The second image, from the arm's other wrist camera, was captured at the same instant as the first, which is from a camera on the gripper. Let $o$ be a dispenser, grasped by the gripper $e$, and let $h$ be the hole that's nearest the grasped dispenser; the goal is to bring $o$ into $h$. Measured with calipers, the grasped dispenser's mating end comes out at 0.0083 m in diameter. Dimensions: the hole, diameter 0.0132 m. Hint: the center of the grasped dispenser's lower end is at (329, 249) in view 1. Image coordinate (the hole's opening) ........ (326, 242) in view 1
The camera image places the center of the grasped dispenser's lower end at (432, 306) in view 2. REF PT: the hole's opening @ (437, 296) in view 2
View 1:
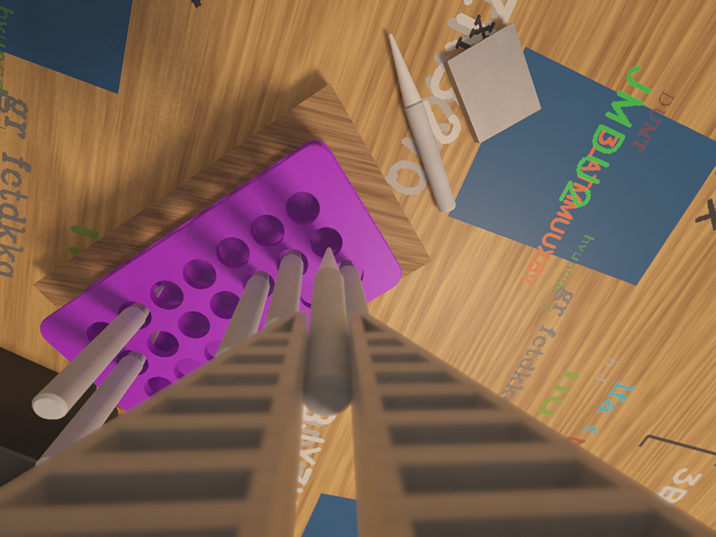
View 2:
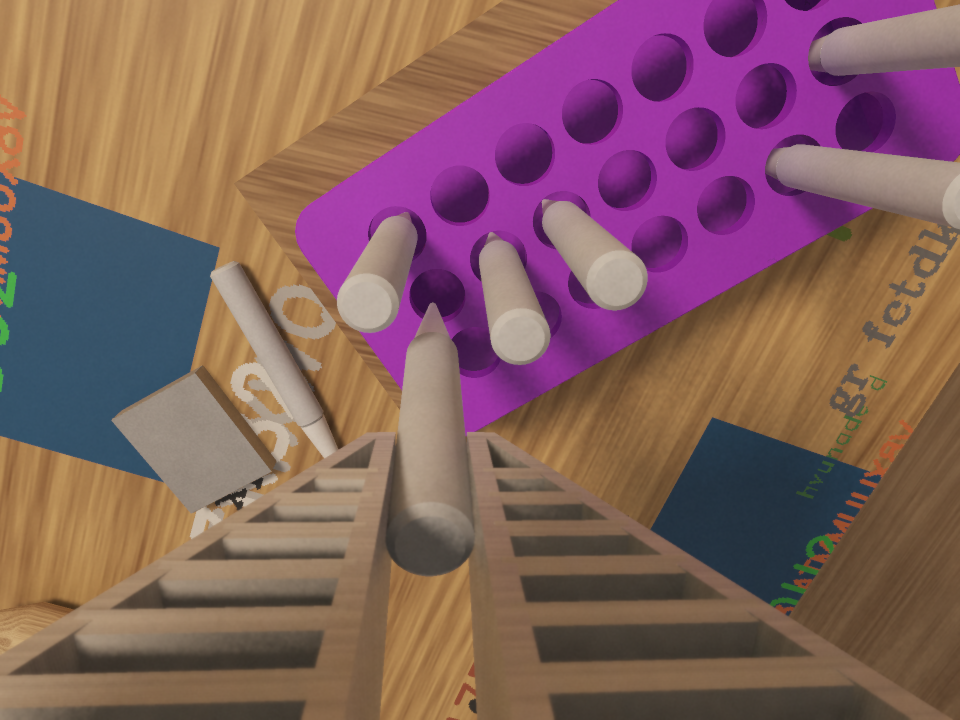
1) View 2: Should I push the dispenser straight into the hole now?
Yes. It's lined up and straight, so slide it straight in.
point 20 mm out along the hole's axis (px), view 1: (327, 259)
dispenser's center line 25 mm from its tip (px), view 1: (328, 273)
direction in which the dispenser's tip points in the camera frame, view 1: [-0.06, -0.36, 0.93]
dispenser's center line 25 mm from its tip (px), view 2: (432, 344)
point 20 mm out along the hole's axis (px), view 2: (435, 322)
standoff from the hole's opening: 8.3 mm
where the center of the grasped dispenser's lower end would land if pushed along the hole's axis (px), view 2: (433, 296)
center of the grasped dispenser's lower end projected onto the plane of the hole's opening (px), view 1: (328, 243)

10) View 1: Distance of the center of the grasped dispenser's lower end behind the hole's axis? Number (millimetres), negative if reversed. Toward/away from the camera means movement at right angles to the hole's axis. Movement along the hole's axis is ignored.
0.1
